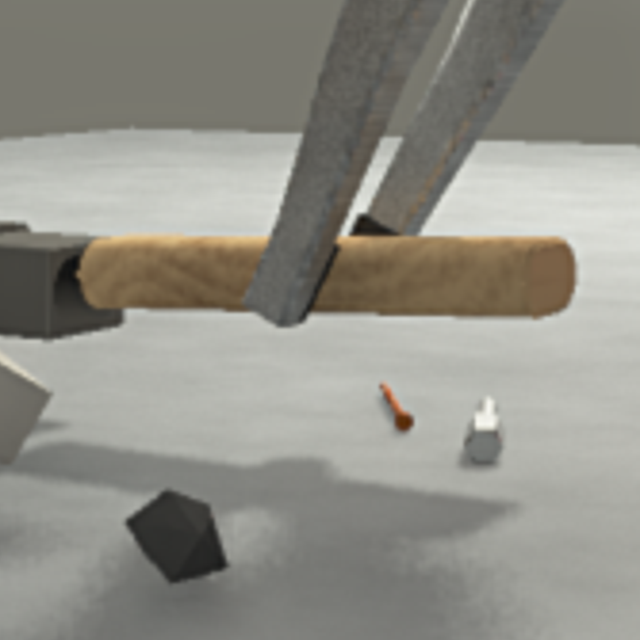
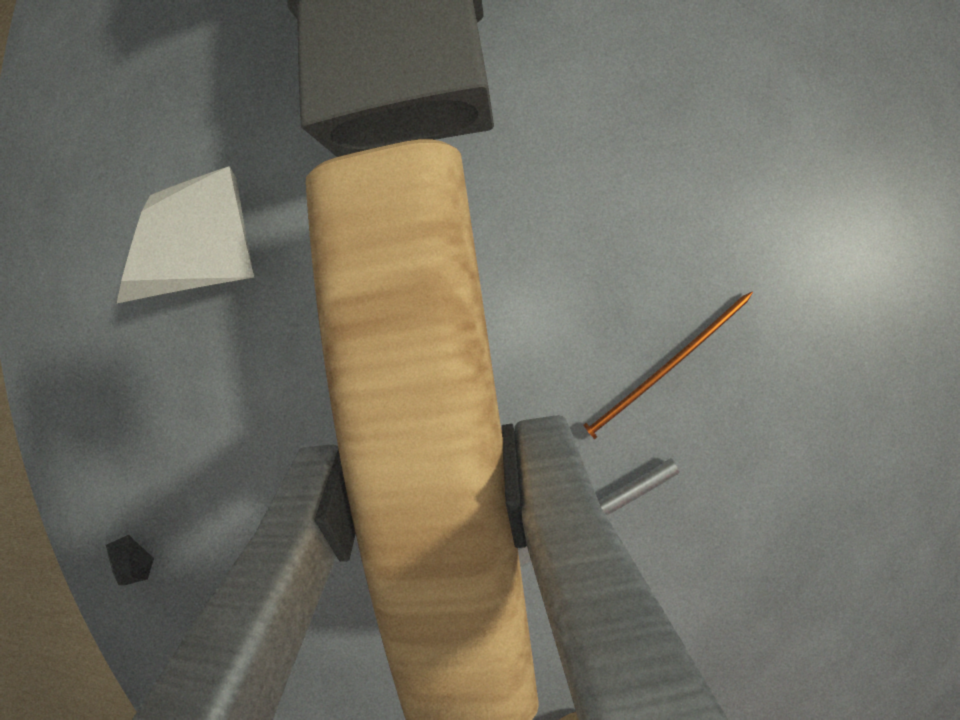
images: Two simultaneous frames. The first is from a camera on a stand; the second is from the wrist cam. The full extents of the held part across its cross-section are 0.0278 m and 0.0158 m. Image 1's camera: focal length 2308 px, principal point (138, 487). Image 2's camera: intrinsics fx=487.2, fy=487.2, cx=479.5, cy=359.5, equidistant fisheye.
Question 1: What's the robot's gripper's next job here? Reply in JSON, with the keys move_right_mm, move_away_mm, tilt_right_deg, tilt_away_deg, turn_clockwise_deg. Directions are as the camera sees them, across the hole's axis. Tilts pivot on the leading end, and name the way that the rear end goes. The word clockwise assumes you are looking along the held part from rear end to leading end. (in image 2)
{"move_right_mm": 4.7, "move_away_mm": 4.0, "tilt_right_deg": 0, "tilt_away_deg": 3, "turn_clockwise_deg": 0}
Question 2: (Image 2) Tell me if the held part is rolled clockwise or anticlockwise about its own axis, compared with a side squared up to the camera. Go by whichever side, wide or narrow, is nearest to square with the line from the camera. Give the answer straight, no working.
anticlockwise
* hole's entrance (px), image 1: (87, 288)
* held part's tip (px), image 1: (109, 271)
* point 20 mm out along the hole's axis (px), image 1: (161, 294)
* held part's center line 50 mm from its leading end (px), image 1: (303, 274)
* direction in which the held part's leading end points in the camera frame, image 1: [-0.85, -0.06, 0.52]
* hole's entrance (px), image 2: (403, 125)
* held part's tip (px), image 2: (381, 163)
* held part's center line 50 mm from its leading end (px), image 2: (420, 451)
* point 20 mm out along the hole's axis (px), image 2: (416, 226)
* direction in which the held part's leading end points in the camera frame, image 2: [-0.14, -0.99, -0.03]
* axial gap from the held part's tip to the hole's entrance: 8 mm
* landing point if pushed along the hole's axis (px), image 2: (377, 120)
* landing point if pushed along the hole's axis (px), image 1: (78, 268)
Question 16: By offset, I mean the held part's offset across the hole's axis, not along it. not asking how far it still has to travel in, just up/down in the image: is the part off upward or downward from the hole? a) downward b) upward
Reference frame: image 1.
b
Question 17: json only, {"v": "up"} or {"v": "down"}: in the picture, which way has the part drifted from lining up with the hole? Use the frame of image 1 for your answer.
{"v": "up"}
